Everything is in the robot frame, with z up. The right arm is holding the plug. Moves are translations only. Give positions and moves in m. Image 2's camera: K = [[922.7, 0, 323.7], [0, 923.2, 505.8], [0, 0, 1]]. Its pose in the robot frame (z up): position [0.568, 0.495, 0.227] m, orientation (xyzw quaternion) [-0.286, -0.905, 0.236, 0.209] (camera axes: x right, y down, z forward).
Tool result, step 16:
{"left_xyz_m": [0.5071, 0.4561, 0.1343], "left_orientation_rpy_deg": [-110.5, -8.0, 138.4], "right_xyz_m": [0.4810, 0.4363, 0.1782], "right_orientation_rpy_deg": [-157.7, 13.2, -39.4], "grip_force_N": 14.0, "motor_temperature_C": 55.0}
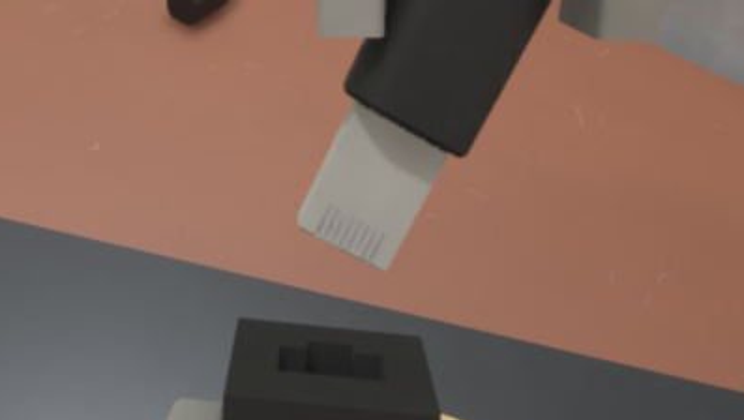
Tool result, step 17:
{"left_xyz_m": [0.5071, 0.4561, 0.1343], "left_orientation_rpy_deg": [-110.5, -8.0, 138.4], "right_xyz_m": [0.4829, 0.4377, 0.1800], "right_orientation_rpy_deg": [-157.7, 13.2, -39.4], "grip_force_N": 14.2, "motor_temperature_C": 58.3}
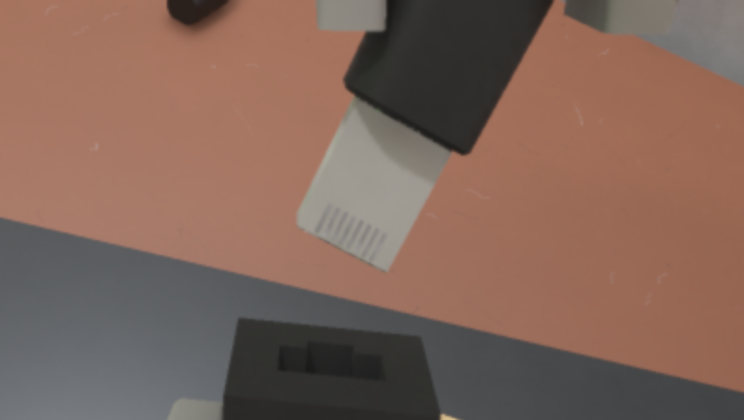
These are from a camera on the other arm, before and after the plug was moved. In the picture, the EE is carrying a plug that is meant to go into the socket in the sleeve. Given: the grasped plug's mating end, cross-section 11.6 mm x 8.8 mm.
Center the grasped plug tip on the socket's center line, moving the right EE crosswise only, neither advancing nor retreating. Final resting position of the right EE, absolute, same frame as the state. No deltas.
[0.4887, 0.4437, 0.1836]
